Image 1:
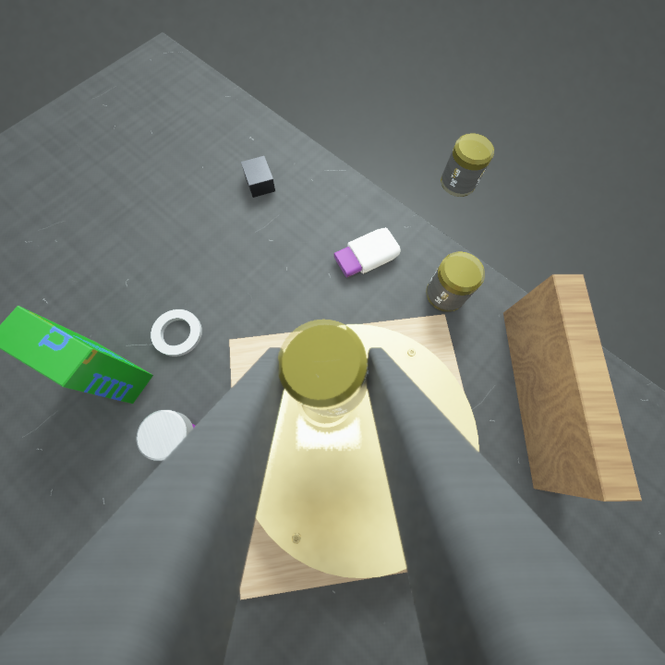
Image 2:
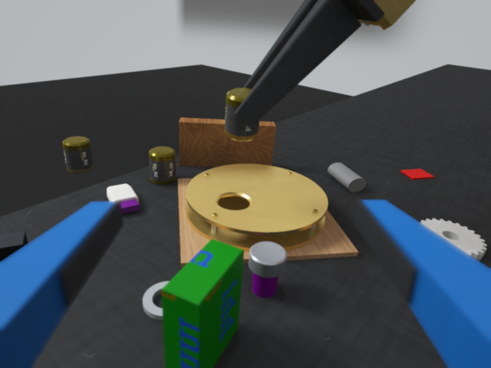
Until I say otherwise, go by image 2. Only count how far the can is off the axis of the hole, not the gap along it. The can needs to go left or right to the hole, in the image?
Left

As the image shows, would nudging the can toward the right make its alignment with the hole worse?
Yes

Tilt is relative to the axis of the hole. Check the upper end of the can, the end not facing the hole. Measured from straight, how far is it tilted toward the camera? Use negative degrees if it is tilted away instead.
7°

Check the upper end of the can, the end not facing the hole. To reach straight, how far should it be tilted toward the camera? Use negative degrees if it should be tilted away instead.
-7°

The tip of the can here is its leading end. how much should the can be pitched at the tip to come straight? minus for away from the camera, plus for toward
+7°

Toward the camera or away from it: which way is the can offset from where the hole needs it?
Away

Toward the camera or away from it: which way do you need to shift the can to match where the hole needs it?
Toward
